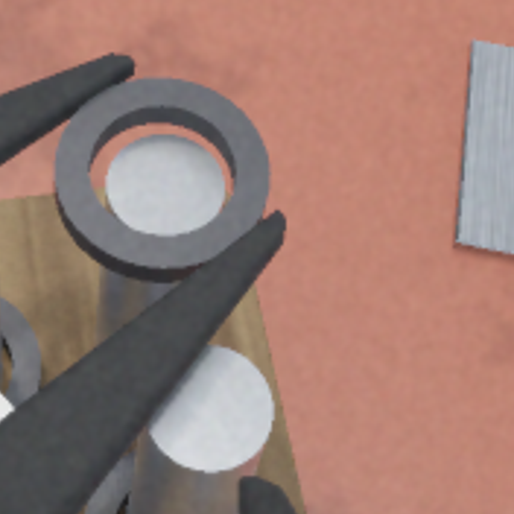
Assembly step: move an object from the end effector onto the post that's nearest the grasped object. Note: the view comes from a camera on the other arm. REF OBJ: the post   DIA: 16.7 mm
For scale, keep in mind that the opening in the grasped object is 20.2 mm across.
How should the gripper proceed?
It's lined up and straight, so guide it straight on.
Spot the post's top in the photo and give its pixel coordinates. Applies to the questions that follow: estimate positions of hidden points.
(165, 185)
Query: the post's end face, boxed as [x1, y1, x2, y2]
[106, 133, 224, 238]
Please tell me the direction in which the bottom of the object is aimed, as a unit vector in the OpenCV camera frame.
[-0.06, 0.59, 0.80]
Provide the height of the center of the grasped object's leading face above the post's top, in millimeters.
1
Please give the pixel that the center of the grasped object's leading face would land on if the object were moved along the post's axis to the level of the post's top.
(160, 189)
